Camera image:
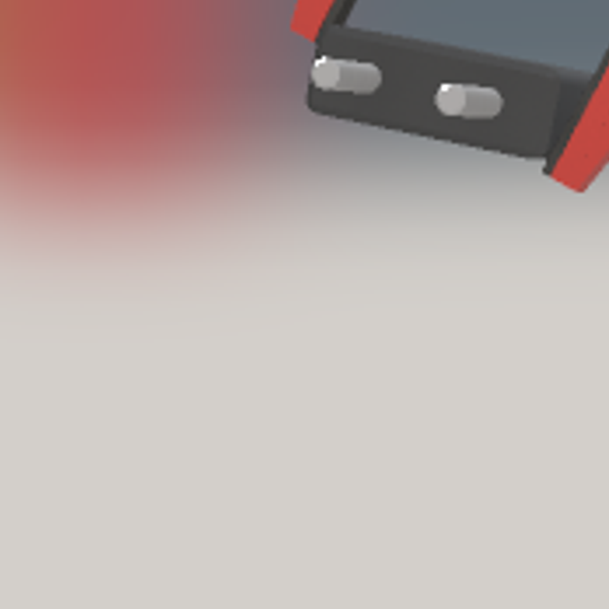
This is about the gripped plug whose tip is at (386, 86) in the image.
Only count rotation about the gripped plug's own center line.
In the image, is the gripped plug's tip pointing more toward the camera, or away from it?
Toward

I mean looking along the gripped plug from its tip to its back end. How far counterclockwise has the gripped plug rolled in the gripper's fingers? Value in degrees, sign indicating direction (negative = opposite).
17

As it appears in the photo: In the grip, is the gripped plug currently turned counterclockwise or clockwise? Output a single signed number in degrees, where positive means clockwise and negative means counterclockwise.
-17

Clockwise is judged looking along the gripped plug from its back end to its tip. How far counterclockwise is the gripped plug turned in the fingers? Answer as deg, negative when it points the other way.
-17
